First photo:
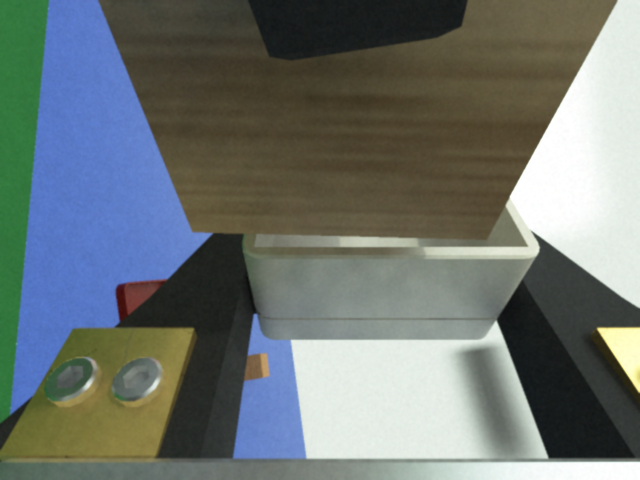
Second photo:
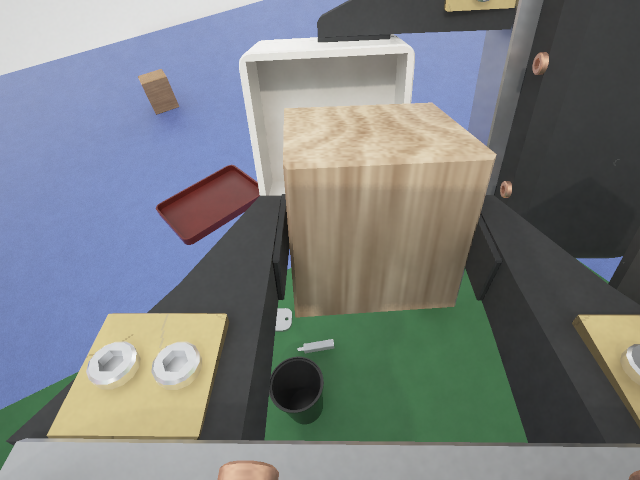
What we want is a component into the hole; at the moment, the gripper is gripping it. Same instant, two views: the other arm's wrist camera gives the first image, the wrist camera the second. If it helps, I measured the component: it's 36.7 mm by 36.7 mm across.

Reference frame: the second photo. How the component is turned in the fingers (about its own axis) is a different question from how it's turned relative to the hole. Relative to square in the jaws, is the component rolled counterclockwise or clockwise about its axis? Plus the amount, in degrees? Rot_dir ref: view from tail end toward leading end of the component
0°

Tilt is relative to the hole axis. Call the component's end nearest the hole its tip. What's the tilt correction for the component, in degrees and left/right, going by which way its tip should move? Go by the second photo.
5° right

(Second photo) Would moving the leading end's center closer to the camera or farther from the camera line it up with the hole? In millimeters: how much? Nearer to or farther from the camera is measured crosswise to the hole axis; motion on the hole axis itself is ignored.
8 mm closer

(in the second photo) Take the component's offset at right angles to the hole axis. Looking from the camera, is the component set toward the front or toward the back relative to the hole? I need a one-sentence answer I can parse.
It is set toward the back.

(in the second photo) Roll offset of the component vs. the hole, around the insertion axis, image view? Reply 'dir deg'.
cw 2

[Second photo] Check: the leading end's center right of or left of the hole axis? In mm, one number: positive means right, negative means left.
6

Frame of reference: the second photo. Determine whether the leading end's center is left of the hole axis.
No
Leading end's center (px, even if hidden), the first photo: (338, 151)
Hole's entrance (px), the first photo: (376, 168)
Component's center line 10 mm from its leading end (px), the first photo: (341, 90)
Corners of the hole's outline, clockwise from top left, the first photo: (277, 118), (456, 118), (528, 246), (254, 246)
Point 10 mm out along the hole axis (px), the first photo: (382, 118)
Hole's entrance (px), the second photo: (328, 136)
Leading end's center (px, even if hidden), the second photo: (355, 173)
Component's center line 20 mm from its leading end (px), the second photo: (368, 209)
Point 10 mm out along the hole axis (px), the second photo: (329, 150)
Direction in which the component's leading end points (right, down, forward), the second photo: [-0.07, -0.57, 0.82]
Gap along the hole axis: 8 mm
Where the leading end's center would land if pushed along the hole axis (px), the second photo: (353, 161)
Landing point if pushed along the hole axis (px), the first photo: (336, 191)
